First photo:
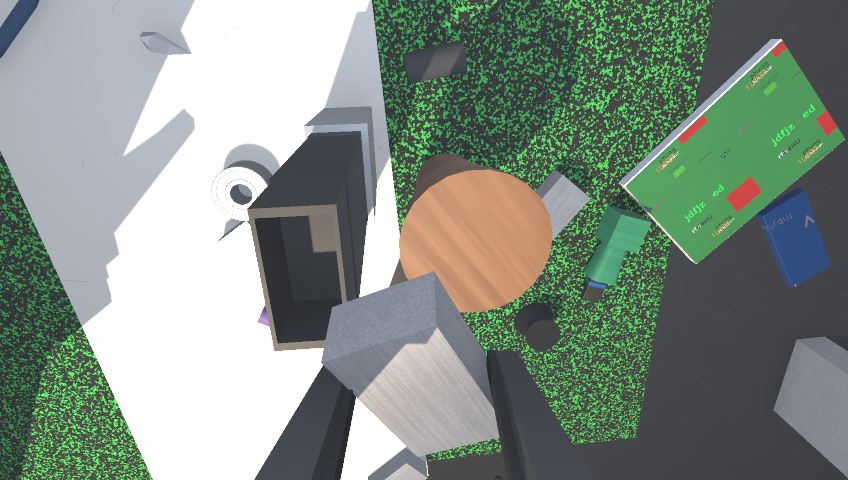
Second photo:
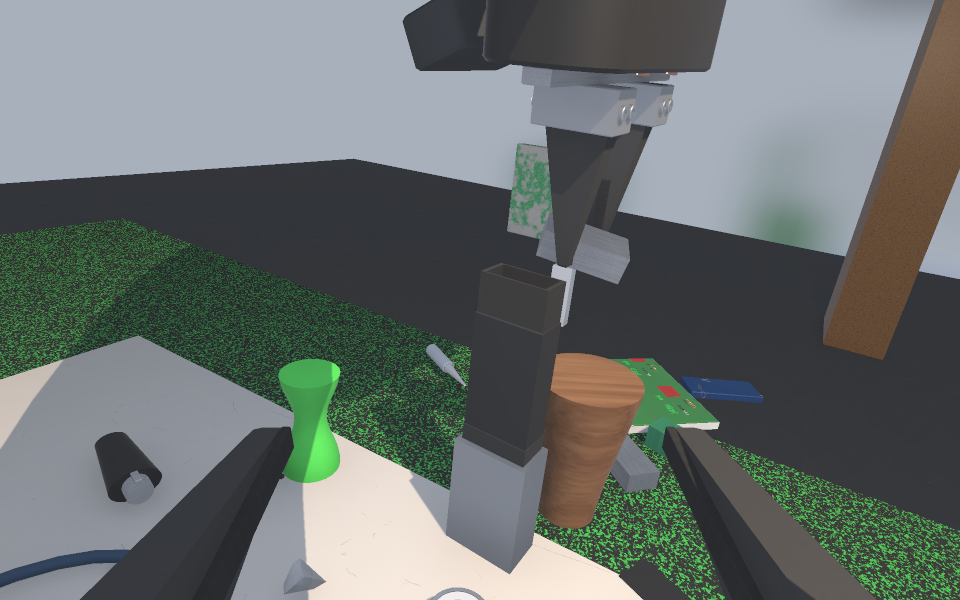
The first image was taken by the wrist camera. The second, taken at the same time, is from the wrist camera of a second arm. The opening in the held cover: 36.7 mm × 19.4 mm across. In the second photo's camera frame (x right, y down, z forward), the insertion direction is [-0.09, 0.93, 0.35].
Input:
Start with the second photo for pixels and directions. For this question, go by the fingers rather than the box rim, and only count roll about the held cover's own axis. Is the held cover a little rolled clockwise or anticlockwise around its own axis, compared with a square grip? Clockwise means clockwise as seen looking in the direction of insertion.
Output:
anticlockwise
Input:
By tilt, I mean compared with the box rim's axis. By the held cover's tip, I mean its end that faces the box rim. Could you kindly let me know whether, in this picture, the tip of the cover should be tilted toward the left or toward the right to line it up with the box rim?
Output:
The tip should be tilted toward the right.
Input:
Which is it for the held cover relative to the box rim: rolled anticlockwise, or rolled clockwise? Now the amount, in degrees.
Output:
anticlockwise, 24°
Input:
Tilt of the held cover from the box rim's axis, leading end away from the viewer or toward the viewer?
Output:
away
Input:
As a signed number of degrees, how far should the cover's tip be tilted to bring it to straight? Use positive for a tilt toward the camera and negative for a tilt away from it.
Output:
+11°
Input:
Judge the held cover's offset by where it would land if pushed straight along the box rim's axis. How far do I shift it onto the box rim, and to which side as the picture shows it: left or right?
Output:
24 mm to the left
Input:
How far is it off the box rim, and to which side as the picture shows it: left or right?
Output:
24 mm to the right
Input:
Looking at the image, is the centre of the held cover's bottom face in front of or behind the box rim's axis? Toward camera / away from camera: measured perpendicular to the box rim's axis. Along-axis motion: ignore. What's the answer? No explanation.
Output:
behind
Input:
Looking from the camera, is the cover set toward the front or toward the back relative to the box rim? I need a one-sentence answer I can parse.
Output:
It is set toward the back.
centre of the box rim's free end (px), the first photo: (303, 282)
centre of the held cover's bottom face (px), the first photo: (424, 346)
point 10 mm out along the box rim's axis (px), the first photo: (295, 305)
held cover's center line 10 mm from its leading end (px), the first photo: (425, 385)
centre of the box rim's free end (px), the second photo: (523, 276)
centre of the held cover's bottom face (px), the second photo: (577, 259)
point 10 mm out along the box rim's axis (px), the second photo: (526, 255)
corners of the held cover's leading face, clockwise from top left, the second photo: (540, 235), (616, 262), (617, 284), (535, 255)
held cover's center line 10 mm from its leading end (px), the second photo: (585, 241)
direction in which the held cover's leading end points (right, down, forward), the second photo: [-0.27, 0.80, 0.53]
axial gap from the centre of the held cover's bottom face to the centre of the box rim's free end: 6 mm
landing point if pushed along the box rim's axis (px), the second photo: (575, 271)
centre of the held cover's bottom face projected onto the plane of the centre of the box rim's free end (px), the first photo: (422, 329)
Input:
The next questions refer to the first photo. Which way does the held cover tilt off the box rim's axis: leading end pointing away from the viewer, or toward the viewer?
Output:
toward
